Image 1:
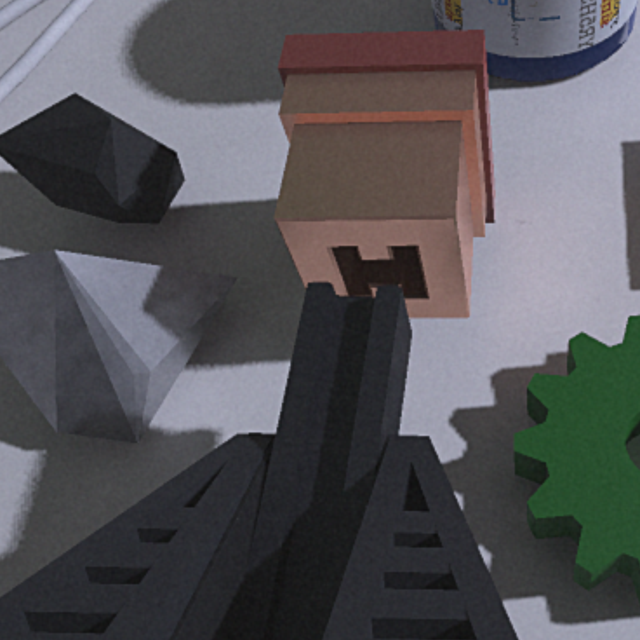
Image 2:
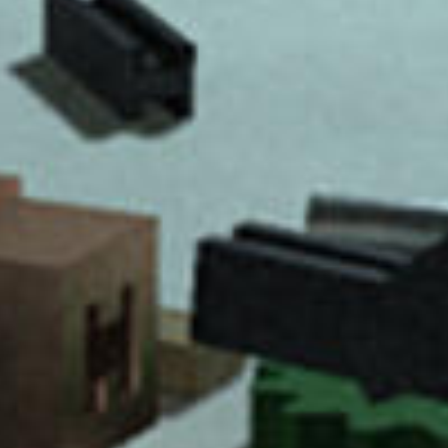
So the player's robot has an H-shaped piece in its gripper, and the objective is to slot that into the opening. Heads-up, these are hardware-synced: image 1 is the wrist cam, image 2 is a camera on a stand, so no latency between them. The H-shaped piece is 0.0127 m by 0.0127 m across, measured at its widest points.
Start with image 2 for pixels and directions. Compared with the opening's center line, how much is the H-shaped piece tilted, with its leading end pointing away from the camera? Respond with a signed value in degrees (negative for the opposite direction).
2
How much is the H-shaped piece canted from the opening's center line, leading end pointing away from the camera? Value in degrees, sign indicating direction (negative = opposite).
2
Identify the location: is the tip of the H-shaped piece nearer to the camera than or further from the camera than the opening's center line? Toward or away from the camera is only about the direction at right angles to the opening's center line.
nearer
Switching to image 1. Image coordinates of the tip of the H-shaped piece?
(363, 304)
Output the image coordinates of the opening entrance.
(380, 273)
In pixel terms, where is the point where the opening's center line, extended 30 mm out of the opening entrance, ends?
(359, 446)
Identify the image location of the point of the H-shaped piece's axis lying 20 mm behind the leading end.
(340, 437)
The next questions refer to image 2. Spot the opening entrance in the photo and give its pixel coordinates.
(112, 349)
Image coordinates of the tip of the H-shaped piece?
(213, 279)
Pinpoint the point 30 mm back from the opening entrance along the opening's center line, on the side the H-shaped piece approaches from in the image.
(340, 384)
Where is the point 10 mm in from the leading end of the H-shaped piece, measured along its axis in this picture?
(287, 296)
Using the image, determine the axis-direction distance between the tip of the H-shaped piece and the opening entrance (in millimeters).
12.9
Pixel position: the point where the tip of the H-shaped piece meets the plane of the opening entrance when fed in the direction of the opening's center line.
(115, 265)
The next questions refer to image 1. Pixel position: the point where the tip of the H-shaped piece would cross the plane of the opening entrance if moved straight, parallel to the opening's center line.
(372, 232)
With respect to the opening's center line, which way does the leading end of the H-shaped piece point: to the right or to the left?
right
